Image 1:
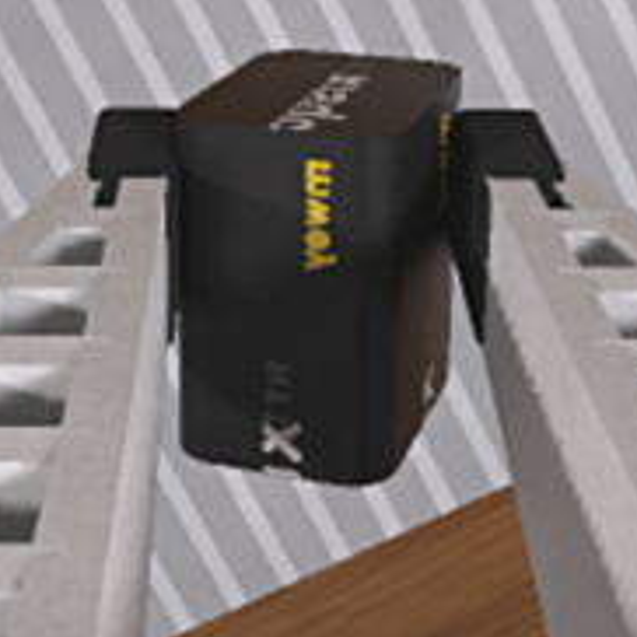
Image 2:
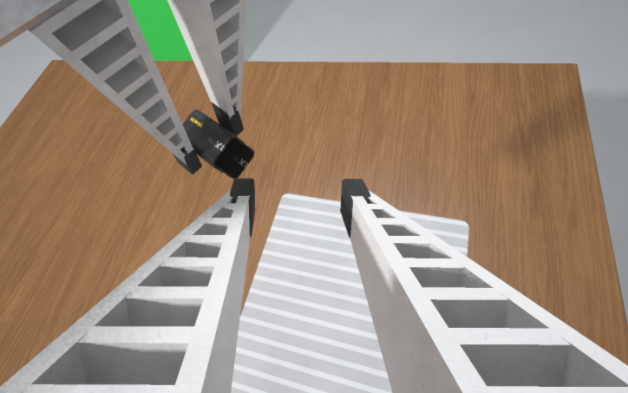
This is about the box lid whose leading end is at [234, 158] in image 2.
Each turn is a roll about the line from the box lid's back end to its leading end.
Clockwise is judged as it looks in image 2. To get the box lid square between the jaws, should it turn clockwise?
Yes

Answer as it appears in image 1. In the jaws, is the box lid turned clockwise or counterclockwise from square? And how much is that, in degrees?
19 degrees clockwise

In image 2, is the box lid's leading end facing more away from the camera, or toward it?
Toward
